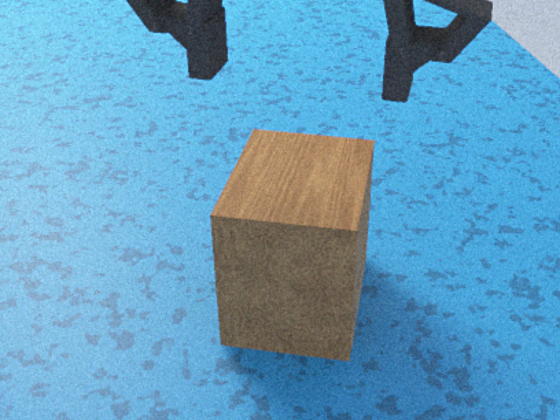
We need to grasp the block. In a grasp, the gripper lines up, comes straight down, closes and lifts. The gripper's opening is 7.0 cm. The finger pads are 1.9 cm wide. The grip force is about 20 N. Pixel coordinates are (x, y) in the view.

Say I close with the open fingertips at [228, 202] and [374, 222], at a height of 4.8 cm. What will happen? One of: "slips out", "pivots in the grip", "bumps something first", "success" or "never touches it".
success
